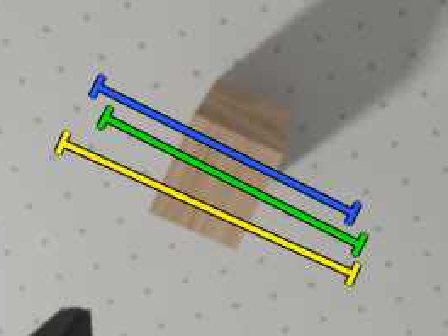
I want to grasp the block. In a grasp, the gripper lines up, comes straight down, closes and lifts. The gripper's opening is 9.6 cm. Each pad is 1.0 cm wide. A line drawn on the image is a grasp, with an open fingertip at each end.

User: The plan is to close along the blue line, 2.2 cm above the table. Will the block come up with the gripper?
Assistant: Yes.
